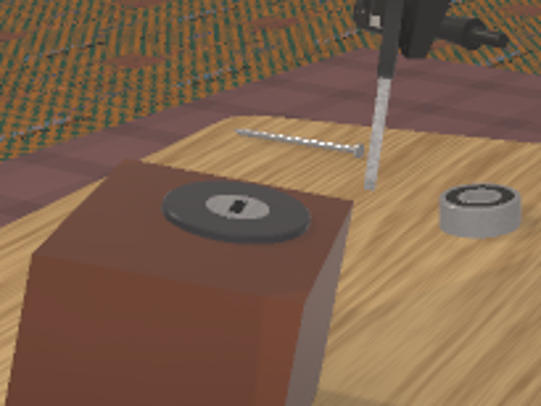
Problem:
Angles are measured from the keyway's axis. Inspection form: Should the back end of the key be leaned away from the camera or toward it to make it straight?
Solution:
The back end should be leaned 4° away from the camera.
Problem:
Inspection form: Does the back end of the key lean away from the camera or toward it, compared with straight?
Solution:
The back end leans 4° toward the camera.
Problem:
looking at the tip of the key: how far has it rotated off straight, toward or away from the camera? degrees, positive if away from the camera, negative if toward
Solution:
+4°
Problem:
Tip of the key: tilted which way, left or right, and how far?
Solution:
3° to the right
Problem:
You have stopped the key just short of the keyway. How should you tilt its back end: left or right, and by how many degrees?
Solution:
Right, 3°
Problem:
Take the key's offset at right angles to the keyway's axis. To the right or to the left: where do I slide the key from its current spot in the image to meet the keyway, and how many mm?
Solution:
To the left, 25.6 mm
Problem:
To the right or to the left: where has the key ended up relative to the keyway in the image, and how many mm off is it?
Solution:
To the right, 25.6 mm
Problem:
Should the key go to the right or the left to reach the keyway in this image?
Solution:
The left
